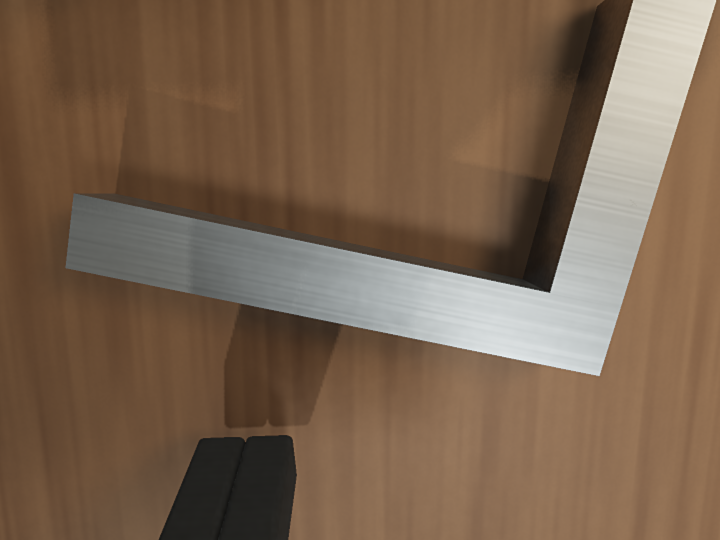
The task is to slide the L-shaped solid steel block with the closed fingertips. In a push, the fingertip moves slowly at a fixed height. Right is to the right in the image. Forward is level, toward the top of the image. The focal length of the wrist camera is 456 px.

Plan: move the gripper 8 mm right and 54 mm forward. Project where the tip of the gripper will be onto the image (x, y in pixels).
[278, 219]

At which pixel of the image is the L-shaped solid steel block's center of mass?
[437, 236]

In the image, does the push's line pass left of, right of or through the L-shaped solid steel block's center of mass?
Left of it

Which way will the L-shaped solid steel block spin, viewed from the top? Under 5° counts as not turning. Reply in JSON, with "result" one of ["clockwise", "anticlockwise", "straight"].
{"result": "clockwise"}
